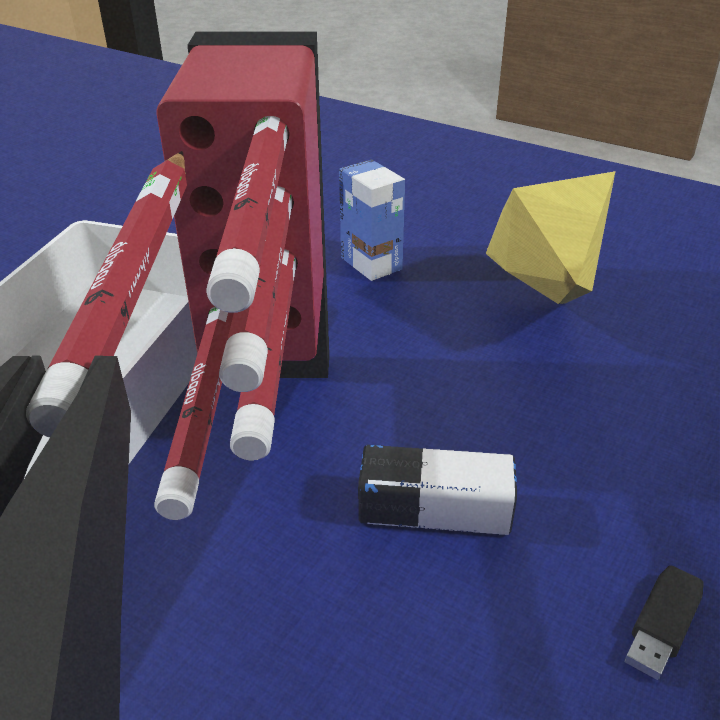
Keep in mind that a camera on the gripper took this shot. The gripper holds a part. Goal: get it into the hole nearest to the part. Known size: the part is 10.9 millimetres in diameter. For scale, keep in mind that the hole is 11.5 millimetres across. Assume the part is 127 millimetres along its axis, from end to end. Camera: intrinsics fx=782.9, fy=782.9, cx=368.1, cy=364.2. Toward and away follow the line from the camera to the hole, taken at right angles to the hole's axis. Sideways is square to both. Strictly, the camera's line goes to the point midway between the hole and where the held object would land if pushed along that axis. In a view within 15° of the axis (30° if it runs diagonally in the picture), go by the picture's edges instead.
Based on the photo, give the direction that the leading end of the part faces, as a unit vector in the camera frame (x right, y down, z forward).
[0.01, -0.62, 0.78]
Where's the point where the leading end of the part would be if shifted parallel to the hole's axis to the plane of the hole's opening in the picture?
[185, 143]
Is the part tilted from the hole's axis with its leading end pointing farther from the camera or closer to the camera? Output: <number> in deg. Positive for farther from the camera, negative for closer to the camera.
-0.3
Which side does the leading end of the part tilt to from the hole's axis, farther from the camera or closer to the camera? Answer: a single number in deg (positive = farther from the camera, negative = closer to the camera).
-0.3
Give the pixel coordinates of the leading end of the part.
[181, 152]
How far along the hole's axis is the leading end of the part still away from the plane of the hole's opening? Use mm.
7.1 mm
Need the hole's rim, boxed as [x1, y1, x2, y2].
[179, 115, 214, 149]
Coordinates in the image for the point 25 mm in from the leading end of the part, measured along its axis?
[165, 187]
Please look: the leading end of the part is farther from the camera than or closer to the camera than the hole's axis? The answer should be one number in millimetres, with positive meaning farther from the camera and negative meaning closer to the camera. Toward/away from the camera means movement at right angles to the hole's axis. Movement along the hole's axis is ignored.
5.2
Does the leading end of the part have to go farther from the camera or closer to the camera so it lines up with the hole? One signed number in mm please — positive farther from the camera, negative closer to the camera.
-5.2
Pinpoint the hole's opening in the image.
[196, 133]
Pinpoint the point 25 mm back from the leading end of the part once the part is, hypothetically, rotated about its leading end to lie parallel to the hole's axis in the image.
[165, 187]
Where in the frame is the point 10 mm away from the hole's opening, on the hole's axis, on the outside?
[191, 145]
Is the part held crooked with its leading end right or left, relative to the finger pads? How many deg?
0.4° right
